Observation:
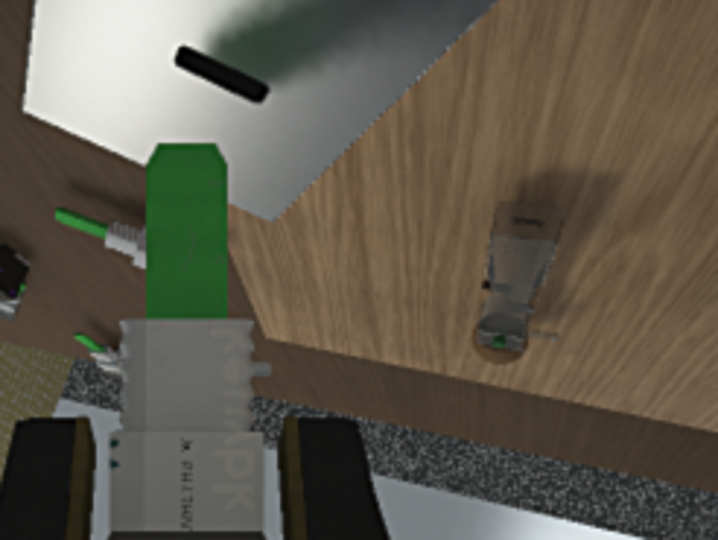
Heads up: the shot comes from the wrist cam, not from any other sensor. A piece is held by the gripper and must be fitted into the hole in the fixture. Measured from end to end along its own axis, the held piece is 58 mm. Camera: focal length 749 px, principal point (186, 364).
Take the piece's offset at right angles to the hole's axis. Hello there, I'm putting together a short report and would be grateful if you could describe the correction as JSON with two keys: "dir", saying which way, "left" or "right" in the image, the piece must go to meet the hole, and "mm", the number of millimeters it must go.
{"dir": "right", "mm": 0.9}
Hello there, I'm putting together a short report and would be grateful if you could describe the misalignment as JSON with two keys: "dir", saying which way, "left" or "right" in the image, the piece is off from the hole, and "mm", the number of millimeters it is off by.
{"dir": "left", "mm": 0.9}
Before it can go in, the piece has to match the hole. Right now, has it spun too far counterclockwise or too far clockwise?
counterclockwise
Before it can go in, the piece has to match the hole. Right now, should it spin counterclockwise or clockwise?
clockwise
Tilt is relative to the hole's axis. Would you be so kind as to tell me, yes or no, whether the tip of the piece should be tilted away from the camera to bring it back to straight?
Yes
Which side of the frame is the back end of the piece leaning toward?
Right
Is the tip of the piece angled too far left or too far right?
Too far left
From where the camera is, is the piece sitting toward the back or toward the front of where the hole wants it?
back
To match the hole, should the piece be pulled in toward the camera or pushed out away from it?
Pulled in
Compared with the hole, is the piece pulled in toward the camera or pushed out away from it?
Pushed out
